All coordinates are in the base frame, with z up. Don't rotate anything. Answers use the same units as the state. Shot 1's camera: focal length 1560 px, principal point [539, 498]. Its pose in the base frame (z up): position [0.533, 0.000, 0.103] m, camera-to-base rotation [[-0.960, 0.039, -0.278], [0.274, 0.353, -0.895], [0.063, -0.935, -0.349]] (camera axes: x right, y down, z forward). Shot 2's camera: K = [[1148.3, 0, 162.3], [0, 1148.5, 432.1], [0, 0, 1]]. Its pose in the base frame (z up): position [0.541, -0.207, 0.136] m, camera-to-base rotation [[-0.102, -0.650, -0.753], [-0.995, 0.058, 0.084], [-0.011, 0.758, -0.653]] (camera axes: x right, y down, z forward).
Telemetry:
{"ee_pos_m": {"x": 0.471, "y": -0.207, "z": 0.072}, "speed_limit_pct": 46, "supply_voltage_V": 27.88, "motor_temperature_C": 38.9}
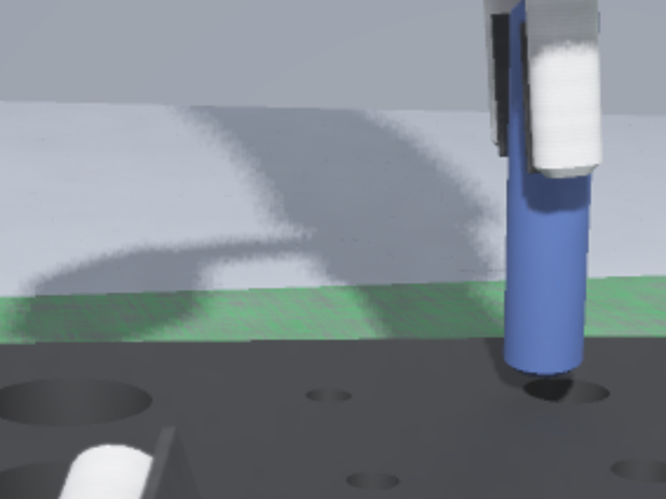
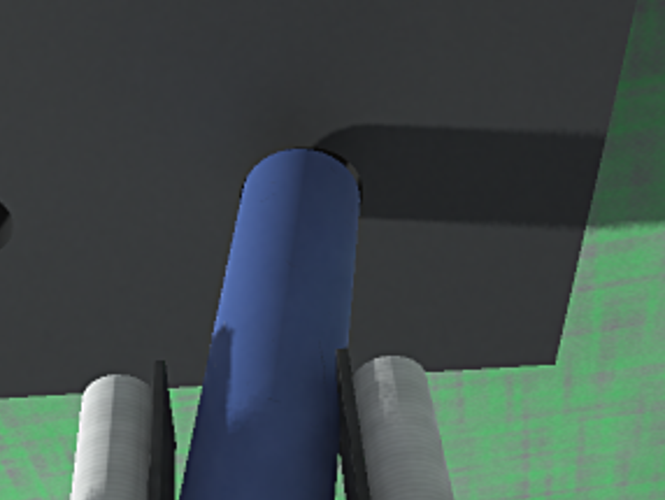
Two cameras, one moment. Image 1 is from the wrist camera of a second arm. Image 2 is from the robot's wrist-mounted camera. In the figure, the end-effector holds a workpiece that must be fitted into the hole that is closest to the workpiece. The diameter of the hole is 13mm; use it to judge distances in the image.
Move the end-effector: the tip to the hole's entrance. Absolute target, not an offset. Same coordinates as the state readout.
{"x": 0.467, "y": -0.207, "z": 0.068}
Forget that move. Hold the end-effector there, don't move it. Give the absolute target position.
{"x": 0.471, "y": -0.207, "z": 0.072}
